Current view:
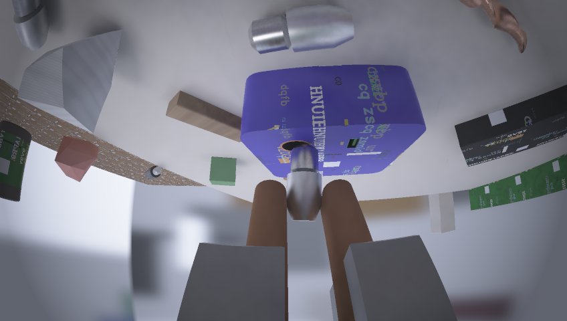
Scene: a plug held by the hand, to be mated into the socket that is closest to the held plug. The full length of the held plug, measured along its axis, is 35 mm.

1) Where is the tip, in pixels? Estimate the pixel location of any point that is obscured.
(304, 147)

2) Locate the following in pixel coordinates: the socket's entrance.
(295, 146)

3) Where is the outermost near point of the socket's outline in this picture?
(295, 141)

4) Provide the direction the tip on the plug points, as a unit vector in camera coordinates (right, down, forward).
[0.04, -0.95, 0.31]

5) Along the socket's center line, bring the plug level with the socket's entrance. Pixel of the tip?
(304, 144)

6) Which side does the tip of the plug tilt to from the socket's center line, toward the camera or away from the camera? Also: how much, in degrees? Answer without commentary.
1° away

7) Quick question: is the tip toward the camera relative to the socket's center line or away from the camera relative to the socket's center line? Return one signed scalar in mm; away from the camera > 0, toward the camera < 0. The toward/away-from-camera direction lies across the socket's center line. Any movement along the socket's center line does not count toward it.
-1.6

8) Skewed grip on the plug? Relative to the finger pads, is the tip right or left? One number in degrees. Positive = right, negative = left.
2
